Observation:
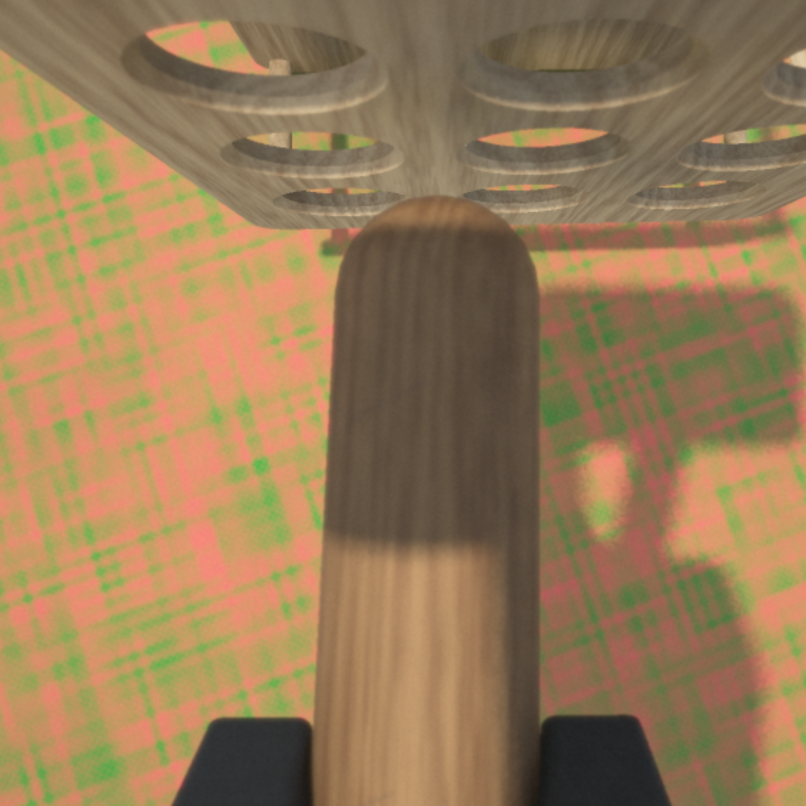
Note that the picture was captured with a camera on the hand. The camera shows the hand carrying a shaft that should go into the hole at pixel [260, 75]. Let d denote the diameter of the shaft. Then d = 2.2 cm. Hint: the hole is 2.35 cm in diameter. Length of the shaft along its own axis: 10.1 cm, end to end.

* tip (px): (440, 200)
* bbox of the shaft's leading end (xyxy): [420, 195, 460, 205]
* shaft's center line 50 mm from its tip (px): (428, 689)
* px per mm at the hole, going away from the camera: 3.6
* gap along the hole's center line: 12.9 mm
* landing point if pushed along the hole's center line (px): (437, 88)
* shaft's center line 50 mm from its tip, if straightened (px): (452, 676)
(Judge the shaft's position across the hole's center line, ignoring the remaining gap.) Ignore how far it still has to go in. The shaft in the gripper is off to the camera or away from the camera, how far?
Away from the camera, 2.5 mm.
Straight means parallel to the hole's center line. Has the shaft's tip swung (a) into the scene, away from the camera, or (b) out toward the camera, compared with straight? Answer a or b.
a
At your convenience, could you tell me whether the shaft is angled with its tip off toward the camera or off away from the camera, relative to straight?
Away
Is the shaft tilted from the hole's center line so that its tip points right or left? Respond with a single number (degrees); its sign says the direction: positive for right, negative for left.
+3
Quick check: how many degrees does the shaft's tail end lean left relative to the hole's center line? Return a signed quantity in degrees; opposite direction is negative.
+3
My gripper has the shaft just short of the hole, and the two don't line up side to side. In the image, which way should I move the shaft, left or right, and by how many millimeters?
Left, 19.1 mm
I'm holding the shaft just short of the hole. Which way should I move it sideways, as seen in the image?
Left.
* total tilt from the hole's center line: 5°
